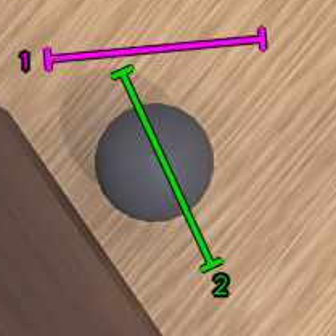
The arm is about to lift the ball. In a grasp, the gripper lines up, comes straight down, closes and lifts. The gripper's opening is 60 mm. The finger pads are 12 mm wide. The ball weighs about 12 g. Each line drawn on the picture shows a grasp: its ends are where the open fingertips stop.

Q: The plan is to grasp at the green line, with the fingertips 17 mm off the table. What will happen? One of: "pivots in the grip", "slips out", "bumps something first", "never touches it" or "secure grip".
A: secure grip
